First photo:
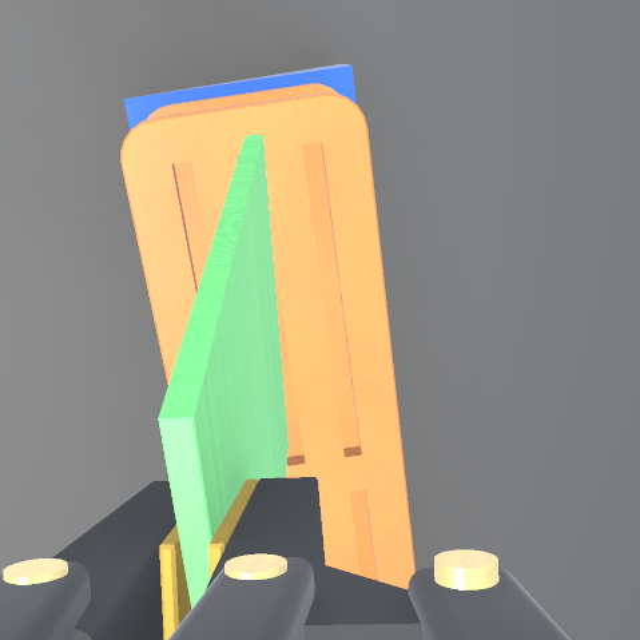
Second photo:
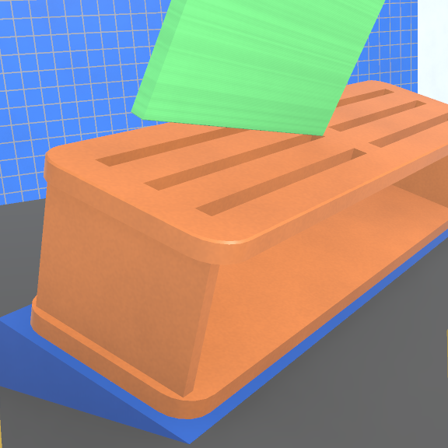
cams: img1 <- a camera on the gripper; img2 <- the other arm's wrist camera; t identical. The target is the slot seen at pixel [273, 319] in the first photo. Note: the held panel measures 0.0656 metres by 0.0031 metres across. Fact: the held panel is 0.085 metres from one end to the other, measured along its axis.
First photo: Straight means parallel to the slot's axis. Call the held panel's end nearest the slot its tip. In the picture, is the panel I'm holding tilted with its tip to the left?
No
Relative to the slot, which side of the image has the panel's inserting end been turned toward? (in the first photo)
Right
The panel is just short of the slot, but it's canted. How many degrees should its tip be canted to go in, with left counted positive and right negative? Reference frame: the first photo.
+6.0°
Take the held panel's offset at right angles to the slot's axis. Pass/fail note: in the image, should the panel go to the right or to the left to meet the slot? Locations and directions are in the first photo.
To the right
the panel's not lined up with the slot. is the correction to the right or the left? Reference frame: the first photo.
to the right
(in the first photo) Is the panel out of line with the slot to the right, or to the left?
left
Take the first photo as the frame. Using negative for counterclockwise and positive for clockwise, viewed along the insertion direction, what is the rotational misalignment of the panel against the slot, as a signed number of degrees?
+4.5°
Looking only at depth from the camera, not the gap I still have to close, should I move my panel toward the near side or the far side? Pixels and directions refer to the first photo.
Toward the far side.
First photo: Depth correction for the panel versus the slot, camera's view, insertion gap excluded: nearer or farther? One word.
farther
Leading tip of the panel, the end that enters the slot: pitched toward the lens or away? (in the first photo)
Toward the lens
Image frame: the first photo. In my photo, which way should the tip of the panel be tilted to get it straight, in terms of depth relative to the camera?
Away from the camera
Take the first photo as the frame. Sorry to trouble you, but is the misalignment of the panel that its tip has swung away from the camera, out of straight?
No
